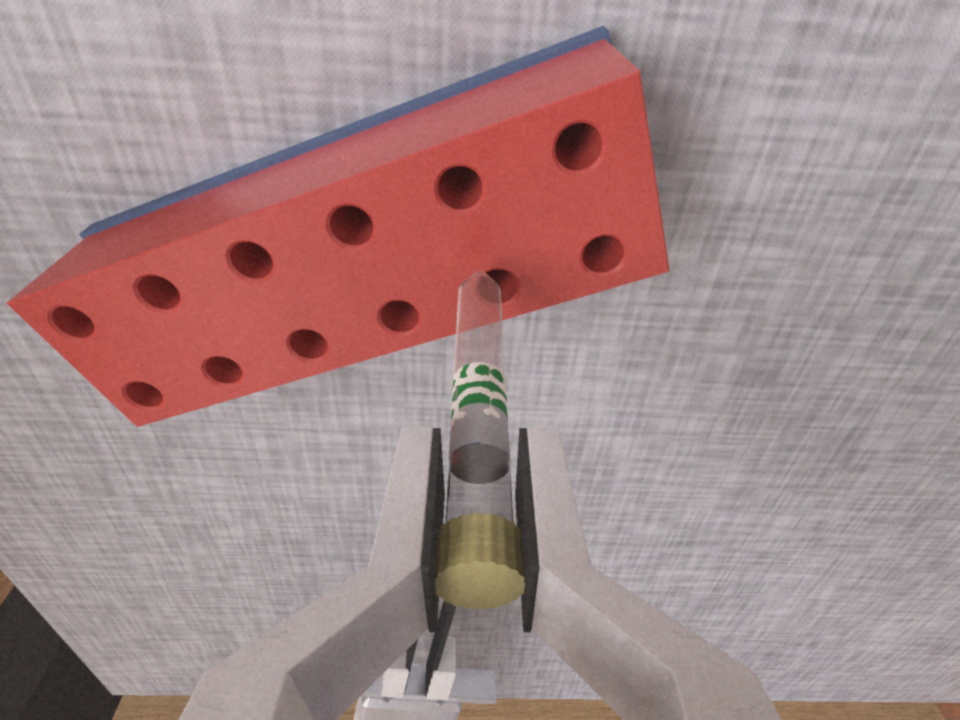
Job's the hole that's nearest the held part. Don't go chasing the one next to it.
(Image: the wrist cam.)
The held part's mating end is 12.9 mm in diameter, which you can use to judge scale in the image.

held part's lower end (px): [479, 274]
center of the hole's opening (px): [497, 288]
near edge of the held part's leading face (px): [479, 270]
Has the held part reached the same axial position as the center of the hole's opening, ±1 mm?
no
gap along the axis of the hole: 7.2 mm
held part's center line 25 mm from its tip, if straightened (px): [480, 318]
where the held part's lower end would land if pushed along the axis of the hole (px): [479, 263]
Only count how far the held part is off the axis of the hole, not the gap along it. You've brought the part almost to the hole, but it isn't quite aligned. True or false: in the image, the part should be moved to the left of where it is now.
False
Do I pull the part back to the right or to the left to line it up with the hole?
right
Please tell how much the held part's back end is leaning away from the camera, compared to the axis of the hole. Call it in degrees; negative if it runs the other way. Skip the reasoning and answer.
1
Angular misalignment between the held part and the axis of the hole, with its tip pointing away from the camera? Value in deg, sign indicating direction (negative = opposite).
-1
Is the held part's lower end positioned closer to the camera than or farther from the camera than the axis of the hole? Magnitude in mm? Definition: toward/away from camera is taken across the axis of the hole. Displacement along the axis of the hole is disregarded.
9.8 mm closer
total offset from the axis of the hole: 11.4 mm
